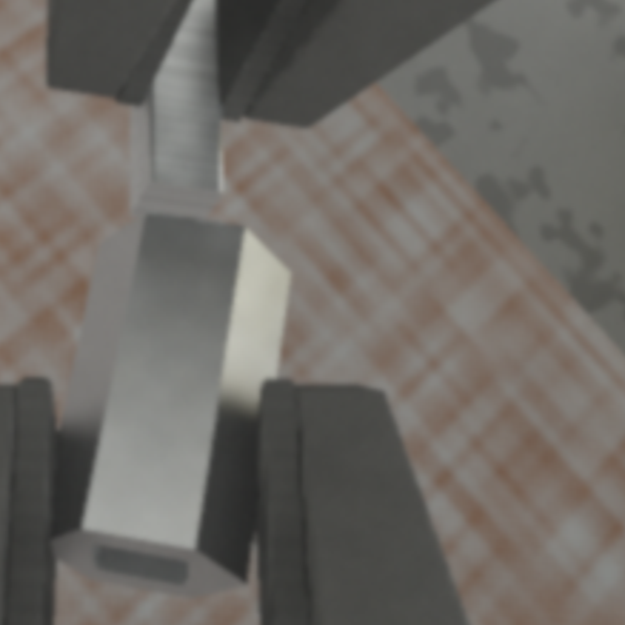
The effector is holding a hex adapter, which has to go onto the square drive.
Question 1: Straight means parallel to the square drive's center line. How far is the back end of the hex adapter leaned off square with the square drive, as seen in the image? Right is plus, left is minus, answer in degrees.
-10.1°
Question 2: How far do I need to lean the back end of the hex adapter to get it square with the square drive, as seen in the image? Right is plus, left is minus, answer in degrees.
10.1°
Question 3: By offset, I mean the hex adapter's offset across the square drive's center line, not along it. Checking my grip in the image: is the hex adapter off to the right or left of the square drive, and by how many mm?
Right, 1.5 mm
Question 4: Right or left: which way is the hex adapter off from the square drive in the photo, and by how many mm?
Right, 1.5 mm
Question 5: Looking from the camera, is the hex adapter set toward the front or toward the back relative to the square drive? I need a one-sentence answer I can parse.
It is set toward the front.
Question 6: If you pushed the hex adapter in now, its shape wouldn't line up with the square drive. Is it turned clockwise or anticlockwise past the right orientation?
It's turned anticlockwise past it.
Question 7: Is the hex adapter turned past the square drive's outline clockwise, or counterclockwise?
counterclockwise
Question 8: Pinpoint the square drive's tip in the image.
(175, 204)
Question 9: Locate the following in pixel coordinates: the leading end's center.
(195, 254)
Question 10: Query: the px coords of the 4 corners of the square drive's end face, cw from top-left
(149, 181), (224, 192), (200, 226), (128, 216)
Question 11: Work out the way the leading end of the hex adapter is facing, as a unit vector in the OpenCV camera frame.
[0.18, -0.82, 0.55]
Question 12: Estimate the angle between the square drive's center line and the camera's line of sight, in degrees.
62.0
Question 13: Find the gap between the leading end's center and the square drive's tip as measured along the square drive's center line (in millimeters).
6.5
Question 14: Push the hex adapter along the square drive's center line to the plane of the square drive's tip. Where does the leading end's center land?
(193, 180)
